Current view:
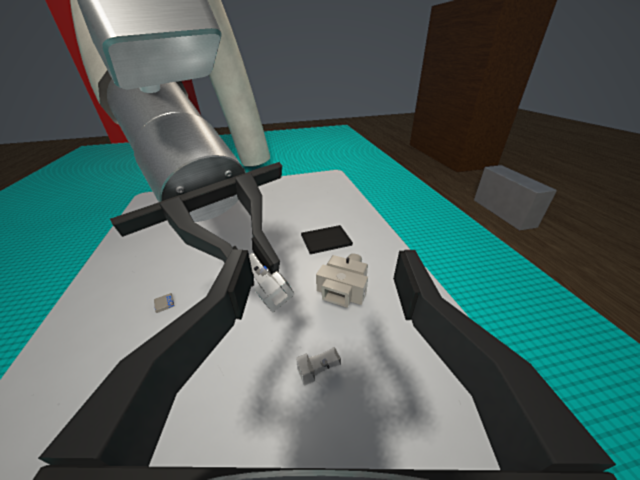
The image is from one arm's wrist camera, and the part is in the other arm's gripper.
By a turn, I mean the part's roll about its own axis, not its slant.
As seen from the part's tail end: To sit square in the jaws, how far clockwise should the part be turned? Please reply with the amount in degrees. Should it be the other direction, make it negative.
-14
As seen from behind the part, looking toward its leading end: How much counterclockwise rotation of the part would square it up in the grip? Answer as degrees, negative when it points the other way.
14
